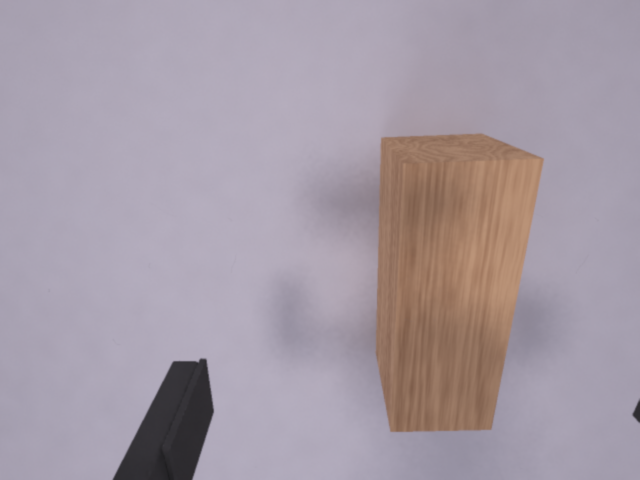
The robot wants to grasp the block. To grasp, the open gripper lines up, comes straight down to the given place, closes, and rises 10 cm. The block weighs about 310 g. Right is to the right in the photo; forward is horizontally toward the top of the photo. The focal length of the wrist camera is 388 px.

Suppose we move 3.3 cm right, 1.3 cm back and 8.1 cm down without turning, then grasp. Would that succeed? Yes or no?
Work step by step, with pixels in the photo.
Open fingertips: [332, 274] and [571, 276]
Their height above the table: 6.1 cm
Way in: clear.
The fingers overlap it by 0.4 cm from their tips.
Width at the pads: 5.5 cm
Once gripped, the pads press on it head-on.
Weight: about 310 g
Center of mass: [436, 283], 2.1 cm horizontally from the middle of where it's gripped
The pads can hold that.
Answer: Yes

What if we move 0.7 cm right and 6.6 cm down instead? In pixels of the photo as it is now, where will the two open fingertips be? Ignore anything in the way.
[269, 264] and [536, 266]

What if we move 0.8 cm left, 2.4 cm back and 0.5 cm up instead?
[187, 468] and [596, 471]
